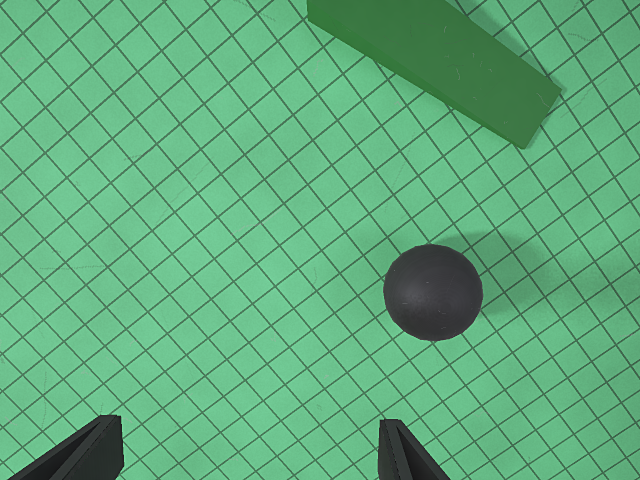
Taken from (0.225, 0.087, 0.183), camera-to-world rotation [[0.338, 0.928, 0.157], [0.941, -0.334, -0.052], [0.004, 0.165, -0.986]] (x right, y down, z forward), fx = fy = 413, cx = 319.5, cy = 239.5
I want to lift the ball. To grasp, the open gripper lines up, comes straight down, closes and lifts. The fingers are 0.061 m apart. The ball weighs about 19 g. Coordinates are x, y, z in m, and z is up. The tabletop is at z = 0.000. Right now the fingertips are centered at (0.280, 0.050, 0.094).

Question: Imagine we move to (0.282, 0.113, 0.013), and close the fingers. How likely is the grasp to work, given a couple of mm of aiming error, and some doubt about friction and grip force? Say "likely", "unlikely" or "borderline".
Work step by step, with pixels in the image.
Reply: Open fingertips: (350, 275) and (493, 278)
Their height above the table: 0.013 m
Way in: clear.
The fingers overlap it by 0.027 m from their tips.
Width at the pads: 0.039 m
Once gripped, the pads press on it head-on.
Weight: about 19 g
Center of mass: (431, 291), 0.005 m horizontally from the middle of where it's gripped
The pads can hold that.
Answer: likely

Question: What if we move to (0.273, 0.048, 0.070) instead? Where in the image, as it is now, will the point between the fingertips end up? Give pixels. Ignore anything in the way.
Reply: (250, 370)
